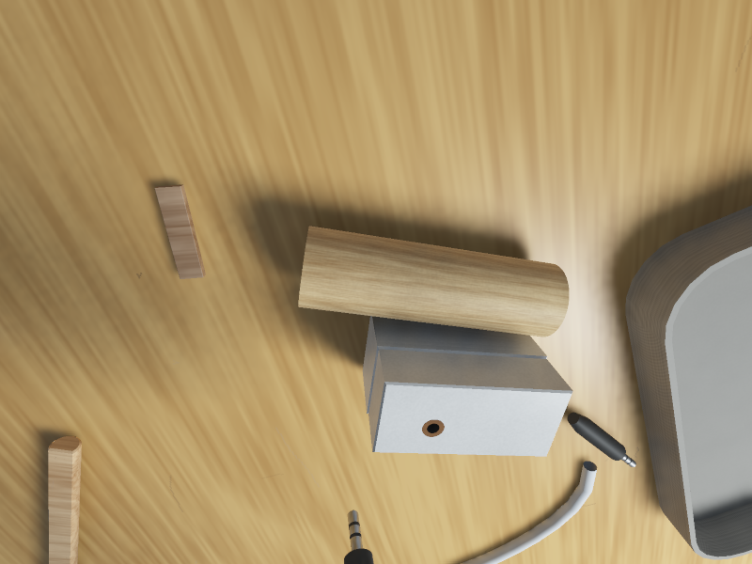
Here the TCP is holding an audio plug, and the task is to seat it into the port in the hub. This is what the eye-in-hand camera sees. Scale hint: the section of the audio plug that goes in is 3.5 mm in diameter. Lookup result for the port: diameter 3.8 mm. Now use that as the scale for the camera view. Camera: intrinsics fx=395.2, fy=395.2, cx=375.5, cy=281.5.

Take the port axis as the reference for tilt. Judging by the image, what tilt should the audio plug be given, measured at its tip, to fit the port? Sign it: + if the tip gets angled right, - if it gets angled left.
4°
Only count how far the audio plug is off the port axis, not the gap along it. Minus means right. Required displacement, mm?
-28 mm
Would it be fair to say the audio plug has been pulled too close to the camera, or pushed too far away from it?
pushed
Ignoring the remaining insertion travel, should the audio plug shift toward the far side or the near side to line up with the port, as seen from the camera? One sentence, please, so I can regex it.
It should shift toward the near side.
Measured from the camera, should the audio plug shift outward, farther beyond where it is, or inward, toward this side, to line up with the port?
Inward
